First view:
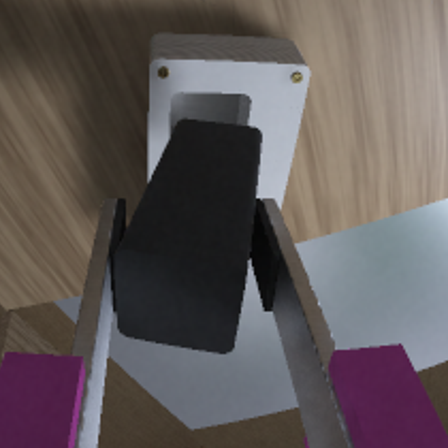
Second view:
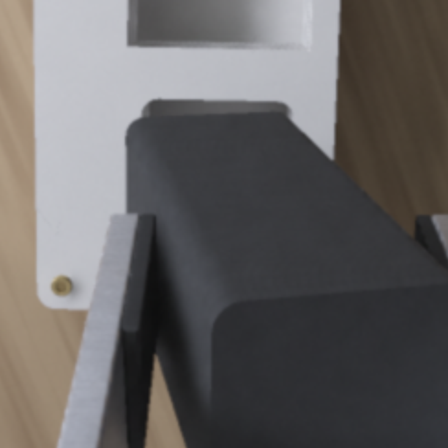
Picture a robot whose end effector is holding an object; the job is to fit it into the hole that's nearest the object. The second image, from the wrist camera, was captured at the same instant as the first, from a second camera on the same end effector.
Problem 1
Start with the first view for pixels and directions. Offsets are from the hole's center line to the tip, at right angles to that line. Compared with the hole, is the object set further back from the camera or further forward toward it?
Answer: Further back
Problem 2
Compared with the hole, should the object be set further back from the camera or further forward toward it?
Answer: Further forward
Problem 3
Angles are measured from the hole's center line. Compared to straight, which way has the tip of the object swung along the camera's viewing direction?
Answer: Away from the camera
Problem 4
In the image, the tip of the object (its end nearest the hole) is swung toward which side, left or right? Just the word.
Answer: right
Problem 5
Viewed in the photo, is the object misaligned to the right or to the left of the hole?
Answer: Right
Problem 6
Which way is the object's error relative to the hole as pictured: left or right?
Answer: Right
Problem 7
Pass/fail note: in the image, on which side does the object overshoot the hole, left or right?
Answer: Right
